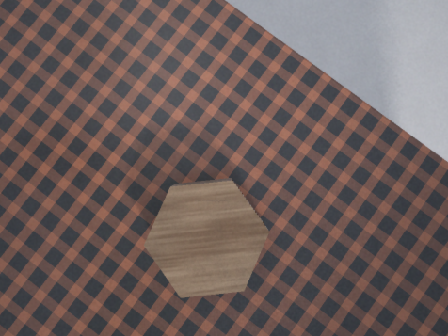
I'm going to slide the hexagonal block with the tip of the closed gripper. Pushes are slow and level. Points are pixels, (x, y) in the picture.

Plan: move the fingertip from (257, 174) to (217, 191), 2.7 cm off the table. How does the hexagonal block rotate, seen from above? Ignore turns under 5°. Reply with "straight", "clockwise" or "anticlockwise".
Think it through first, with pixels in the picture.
In the picture, it goes mostly left.
The center of mass is at (207, 233).
The push's line passes above the center of mass.
Pushing left, above the center of mass, turns it counterclockwise.
Answer: anticlockwise
